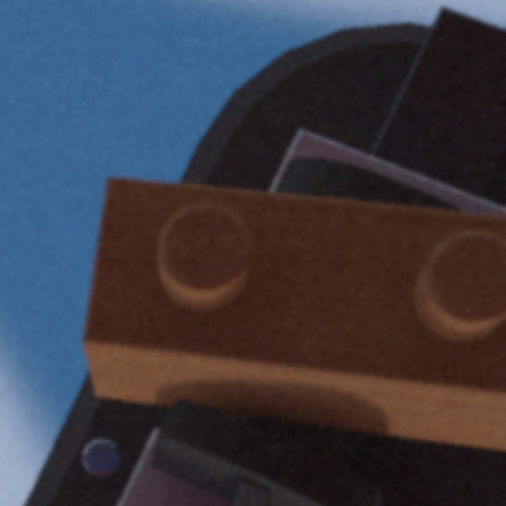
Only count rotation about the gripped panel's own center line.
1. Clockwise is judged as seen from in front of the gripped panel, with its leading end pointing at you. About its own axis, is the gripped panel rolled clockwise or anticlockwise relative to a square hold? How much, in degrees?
Anticlockwise, 17.1°
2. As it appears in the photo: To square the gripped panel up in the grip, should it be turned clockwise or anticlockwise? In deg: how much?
Clockwise, 17.1°
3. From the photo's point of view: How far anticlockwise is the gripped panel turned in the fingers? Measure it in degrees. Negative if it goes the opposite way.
17.1
